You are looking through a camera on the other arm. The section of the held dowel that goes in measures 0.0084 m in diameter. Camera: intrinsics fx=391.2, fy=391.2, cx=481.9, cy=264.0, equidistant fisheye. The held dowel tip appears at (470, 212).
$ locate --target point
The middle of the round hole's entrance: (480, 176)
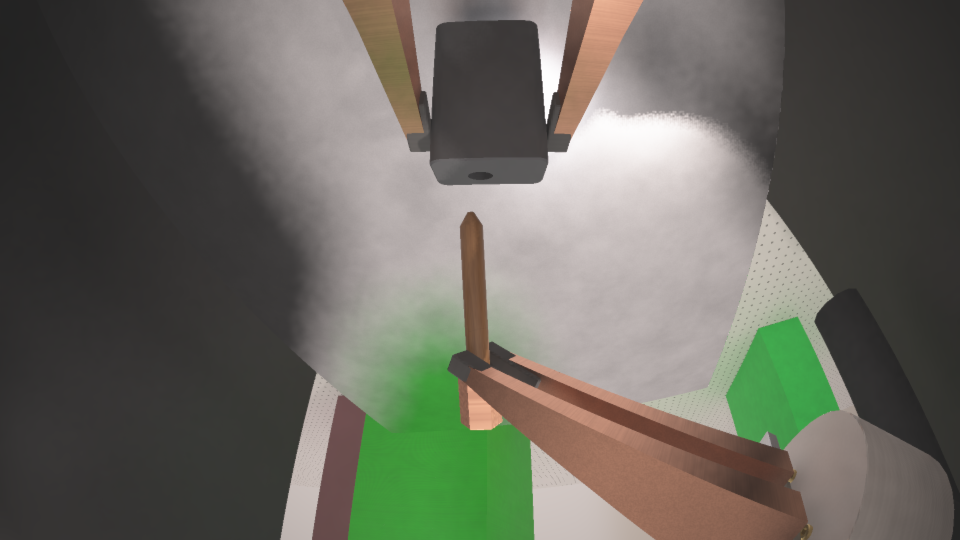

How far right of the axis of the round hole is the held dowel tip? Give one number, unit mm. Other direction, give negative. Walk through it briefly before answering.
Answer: Tip at (470, 212), round hole at (480, 176)
Gap along the axis ≈ 14.6 mm
Pushed straight in, it lands at (470, 174)
Its miss has a component of 9.8 px left
Scale that way ≈ 2.69 px/mm
Offset = 9.8 / 2.69 = 3.6 mm
Answer: -3.6

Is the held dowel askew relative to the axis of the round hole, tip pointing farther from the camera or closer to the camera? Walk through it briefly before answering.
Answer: If it were straight, the held dowel would be seen about 76° from end-on
It's seen about 81° from end-on
Its tail end leans 81 - 76 = 5° farther from the camera, so its tip points closer to the camera
Answer: closer

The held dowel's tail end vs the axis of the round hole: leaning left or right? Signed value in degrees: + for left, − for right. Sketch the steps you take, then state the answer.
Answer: Tip at (470, 212)
50 mm back along its center line: (477, 350)
If it were straight, that would be at (471, 352)
The difference has a component of 6.0 px right
At about 2.81 px/mm, that's 6.0 / 2.81 = 2.1 mm
Its tail end leans asin(2.1 / 50) = 2° that way, so its tip points left
Answer: -2
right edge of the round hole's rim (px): (492, 176)
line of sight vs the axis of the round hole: 71°
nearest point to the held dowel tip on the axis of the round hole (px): (480, 213)
